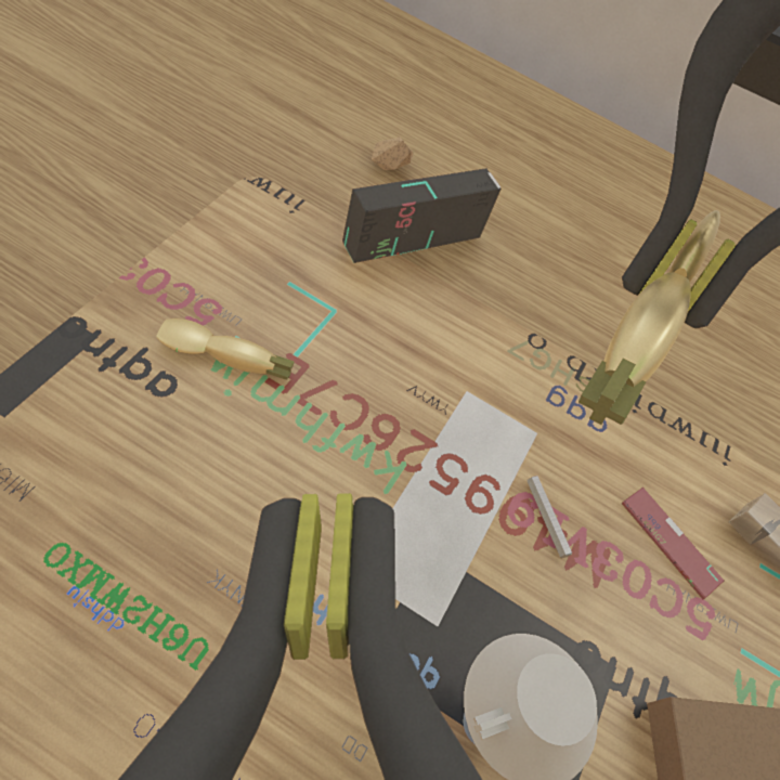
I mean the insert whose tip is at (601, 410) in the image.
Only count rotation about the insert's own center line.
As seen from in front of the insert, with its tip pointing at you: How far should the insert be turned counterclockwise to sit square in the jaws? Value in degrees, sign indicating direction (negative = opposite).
-6.5
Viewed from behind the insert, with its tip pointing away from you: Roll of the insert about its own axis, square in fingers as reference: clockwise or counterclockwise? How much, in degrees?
6.5° clockwise
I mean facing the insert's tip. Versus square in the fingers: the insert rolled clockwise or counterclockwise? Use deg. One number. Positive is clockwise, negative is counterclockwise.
-6.5
